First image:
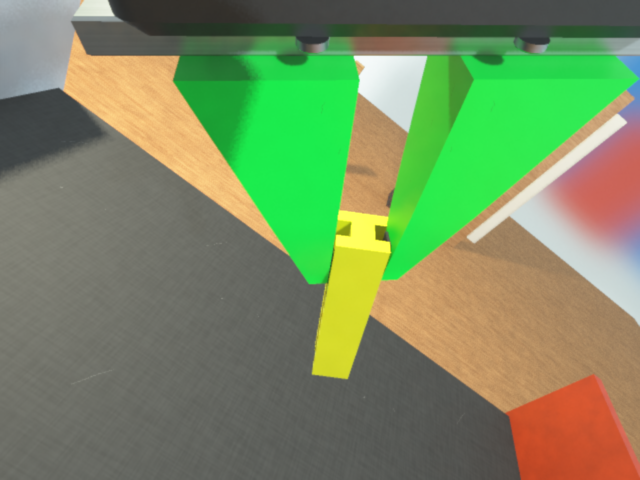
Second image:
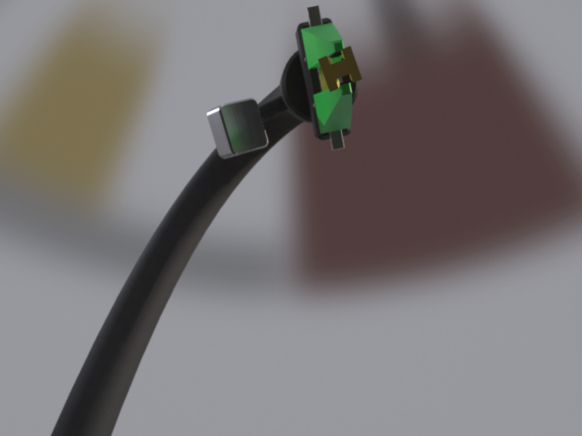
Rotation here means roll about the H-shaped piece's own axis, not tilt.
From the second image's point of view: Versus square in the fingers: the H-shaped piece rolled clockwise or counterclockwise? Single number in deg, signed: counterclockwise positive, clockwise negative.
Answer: 9.9
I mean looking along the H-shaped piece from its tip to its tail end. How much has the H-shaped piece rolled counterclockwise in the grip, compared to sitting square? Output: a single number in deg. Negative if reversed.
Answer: 9.9
